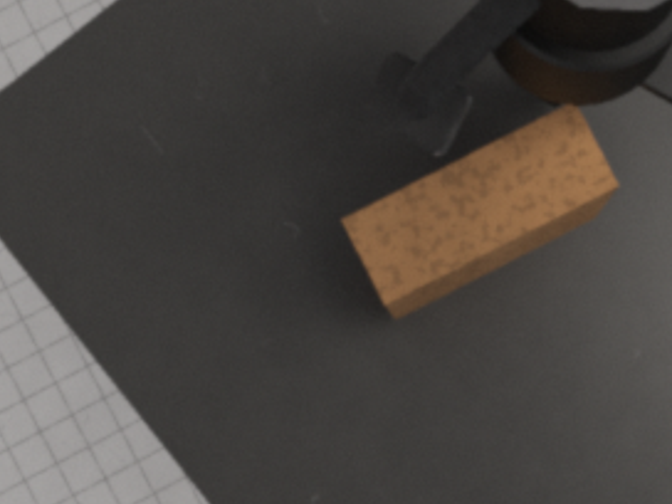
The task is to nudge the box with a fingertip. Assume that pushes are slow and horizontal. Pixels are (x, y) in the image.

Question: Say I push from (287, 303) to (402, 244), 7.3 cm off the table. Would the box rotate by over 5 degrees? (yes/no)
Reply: no
